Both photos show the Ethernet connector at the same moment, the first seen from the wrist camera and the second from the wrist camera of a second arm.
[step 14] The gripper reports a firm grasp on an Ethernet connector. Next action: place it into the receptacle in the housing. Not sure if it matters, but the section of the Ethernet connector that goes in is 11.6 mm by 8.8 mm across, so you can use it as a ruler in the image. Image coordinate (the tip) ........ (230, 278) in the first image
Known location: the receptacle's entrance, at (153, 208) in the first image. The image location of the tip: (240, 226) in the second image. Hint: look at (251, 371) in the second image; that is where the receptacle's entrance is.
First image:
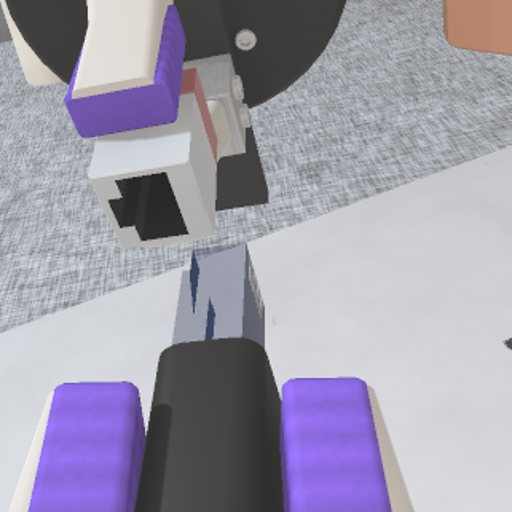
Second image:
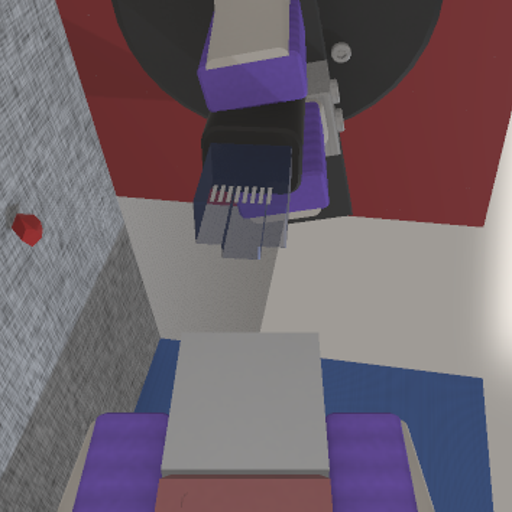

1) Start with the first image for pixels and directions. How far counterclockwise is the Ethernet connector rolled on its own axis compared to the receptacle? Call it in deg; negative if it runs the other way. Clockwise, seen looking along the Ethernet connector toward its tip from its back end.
0
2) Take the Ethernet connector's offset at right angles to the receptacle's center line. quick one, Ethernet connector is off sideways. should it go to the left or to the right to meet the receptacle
to the left
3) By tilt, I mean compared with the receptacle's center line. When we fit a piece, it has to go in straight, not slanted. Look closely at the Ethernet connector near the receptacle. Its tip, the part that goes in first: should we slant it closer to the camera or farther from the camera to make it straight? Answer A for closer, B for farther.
A
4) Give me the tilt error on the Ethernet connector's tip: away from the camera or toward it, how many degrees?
Away from the camera, 3°
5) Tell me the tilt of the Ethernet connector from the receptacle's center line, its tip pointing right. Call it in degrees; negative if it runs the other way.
3
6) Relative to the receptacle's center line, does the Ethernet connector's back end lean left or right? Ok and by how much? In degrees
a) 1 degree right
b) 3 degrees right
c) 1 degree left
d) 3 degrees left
d
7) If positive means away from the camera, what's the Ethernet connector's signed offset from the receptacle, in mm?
-1.8 mm
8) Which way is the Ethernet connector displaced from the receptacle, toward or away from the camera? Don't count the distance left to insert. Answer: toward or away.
toward
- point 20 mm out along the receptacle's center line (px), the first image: (137, 325)
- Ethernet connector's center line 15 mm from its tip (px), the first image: (223, 381)
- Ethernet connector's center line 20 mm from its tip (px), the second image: (254, 145)
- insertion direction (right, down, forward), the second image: [0.00, 0.56, -0.83]
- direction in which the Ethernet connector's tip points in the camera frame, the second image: [-0.07, 0.53, -0.84]
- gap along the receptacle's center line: 13.4 mm
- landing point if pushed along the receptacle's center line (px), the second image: (234, 306)
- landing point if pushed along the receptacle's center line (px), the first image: (230, 204)
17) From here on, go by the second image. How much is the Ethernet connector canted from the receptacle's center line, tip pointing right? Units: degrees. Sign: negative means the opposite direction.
-4
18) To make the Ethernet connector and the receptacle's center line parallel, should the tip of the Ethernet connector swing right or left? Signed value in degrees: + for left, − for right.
-4
